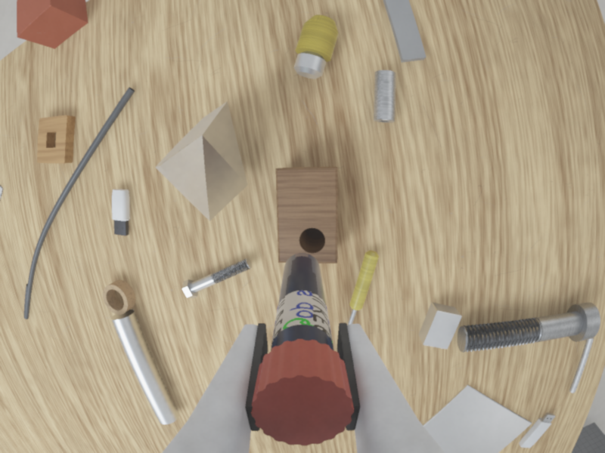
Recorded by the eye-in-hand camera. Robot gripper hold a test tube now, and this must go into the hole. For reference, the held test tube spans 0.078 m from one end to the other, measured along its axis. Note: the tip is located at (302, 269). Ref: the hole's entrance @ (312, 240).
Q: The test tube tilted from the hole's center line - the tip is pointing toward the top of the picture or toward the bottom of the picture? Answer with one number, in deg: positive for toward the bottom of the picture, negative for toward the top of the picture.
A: -0.1
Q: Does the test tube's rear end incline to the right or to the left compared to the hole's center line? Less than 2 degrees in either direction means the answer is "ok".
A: Right
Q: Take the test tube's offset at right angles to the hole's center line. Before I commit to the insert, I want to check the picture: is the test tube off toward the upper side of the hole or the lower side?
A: It's off toward the upper side in the picture.
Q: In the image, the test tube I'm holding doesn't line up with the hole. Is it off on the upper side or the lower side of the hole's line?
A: upper
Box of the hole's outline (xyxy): [299, 227, 325, 253]
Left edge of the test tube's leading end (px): (285, 269)
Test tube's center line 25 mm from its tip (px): (302, 294)
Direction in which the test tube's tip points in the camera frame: [0.00, -0.19, 0.98]
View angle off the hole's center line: 14.0 degrees
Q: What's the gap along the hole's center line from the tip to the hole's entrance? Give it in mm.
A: Unclear when looking along the axis: about 40 to 59 mm. A side view would settle it.
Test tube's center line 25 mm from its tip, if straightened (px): (293, 294)
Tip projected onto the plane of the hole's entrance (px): (312, 237)
